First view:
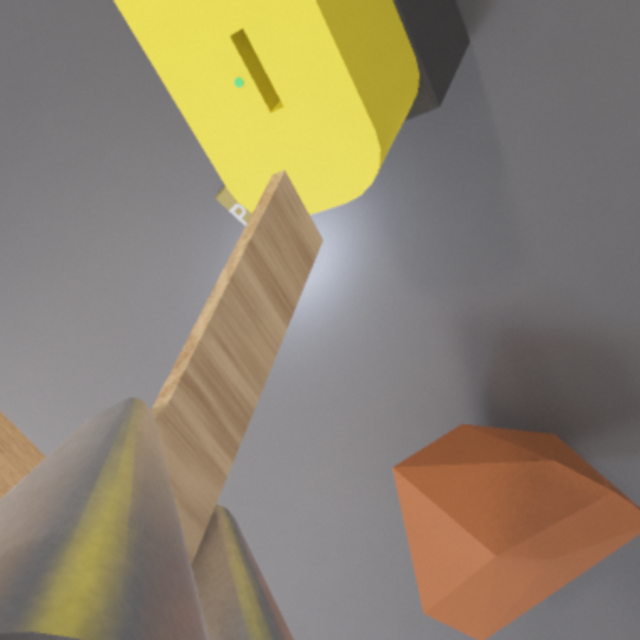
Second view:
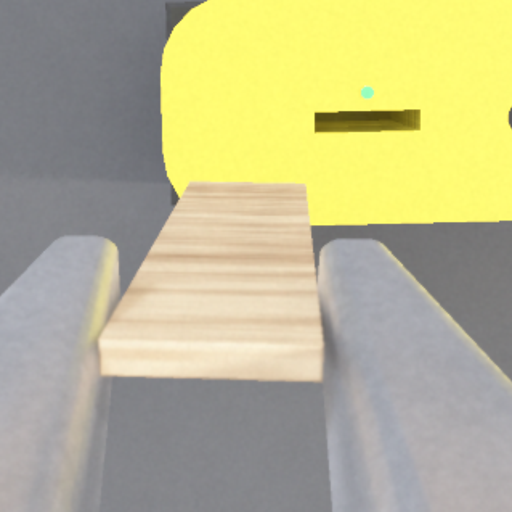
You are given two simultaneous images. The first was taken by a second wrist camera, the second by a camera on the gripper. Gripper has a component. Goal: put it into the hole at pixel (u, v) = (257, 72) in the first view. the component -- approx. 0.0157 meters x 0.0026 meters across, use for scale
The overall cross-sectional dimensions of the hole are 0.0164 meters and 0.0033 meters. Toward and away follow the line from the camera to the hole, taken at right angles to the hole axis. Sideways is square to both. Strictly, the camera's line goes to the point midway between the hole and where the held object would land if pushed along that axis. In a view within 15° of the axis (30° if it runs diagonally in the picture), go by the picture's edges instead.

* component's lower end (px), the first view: [298, 207]
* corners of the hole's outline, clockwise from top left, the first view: [229, 36], [243, 27], [284, 106], [270, 113]
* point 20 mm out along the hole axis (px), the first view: [215, 123]
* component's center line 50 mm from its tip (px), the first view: [202, 419]
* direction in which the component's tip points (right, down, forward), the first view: [0.38, -0.76, 0.53]
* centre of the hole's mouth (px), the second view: [367, 121]
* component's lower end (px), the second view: [247, 191]
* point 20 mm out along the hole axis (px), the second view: [386, 129]
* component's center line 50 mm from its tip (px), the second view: [228, 278]
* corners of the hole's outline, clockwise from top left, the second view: [314, 112], [420, 109], [420, 130], [314, 133]
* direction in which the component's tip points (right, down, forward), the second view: [0.06, -0.13, 0.99]
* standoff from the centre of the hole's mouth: 22.1 mm
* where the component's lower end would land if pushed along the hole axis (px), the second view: [244, 174]
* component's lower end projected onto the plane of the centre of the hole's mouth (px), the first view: [336, 144]
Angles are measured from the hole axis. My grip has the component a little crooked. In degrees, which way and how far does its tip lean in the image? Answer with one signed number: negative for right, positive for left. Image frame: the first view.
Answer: 4°
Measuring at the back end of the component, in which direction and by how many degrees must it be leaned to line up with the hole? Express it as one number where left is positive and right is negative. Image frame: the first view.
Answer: +4°
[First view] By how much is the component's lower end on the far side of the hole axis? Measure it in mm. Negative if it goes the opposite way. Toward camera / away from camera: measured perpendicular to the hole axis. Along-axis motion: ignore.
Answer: 2.1
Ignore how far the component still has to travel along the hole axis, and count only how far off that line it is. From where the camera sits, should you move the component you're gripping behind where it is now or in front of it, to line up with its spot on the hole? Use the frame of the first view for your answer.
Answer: In front
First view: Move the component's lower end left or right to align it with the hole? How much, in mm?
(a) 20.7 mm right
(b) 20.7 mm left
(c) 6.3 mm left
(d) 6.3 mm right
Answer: b
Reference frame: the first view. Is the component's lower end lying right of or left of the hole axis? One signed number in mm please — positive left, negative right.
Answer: -20.7
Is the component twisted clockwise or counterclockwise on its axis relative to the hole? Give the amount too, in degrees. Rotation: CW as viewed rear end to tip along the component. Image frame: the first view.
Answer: clockwise, 2 degrees
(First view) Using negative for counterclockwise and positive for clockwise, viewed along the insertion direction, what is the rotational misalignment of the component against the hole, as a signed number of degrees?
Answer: +2°
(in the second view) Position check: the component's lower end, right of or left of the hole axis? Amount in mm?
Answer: left, 19.1 mm
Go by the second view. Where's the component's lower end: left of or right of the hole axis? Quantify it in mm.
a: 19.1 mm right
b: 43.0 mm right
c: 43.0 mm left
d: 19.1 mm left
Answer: d
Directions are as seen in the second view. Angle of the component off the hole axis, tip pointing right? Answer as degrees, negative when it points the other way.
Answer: 3
